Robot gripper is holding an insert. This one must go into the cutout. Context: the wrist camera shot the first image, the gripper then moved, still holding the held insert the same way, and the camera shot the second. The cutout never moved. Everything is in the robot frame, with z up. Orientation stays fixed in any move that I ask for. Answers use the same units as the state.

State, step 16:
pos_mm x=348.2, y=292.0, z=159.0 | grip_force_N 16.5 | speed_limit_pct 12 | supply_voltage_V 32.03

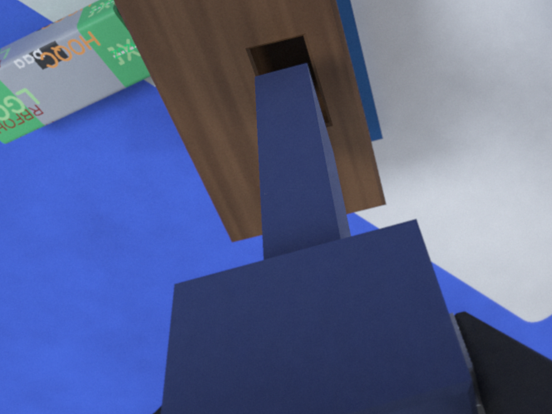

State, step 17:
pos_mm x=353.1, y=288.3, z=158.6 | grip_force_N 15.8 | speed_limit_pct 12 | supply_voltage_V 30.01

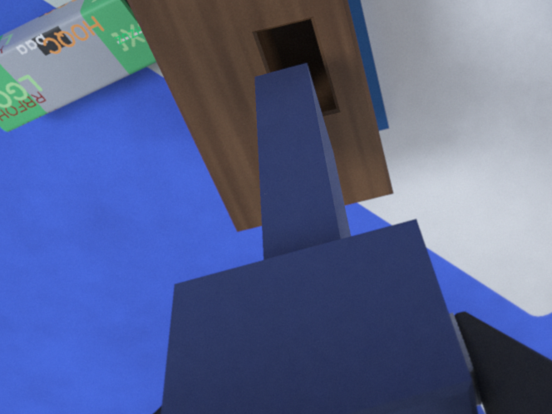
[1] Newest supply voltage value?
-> 30.01 V

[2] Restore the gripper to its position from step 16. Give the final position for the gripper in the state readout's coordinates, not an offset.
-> x=348.2, y=292.0, z=159.0

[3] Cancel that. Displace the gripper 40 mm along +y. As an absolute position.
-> x=353.1, y=328.3, z=158.6
